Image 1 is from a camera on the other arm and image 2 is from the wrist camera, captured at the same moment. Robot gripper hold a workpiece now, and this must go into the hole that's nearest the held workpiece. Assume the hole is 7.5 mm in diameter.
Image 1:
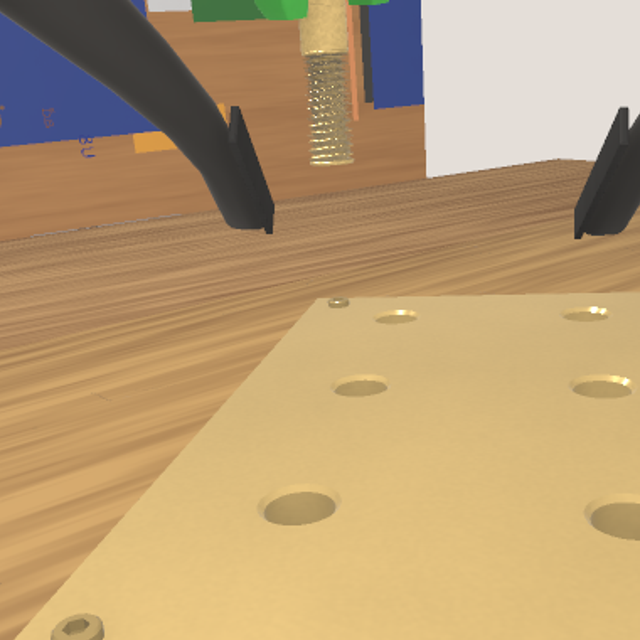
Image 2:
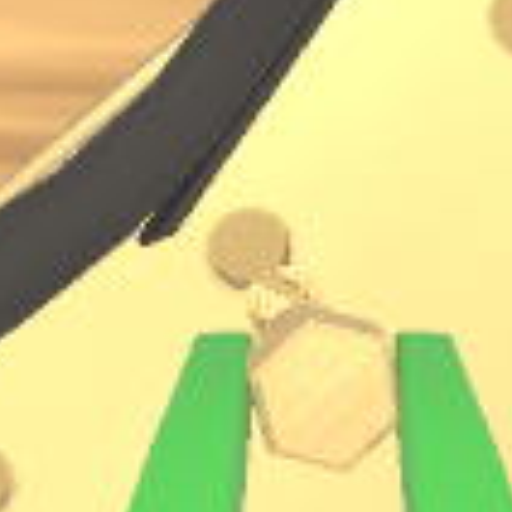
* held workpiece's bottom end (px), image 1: [332, 163]
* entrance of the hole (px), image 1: [360, 385]
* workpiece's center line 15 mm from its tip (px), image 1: [323, 34]
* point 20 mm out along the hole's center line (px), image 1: [350, 242]
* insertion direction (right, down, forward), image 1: [0.07, 0.91, 0.40]
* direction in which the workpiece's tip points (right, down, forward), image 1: [0.06, 0.92, 0.39]
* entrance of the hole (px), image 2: [251, 253]
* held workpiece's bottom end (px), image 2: [283, 300]
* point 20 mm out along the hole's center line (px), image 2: [269, 306]
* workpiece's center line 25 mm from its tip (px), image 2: [324, 390]
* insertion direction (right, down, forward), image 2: [-0.11, -0.18, 0.98]
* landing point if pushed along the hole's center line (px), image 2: [253, 222]
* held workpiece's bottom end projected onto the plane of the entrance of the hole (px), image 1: [348, 380]
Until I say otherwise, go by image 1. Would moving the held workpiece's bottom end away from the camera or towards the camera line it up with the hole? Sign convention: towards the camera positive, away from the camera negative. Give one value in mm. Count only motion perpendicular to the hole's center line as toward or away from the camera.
2.5
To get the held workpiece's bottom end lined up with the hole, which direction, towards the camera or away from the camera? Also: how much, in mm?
towards, 2.5 mm
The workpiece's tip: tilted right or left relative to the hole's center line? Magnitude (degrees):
left, 1°
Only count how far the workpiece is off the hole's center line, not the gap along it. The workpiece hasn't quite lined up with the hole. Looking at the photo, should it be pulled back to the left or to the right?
It should be pulled back to the right.
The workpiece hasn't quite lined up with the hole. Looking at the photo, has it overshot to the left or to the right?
It has overshot to the left.
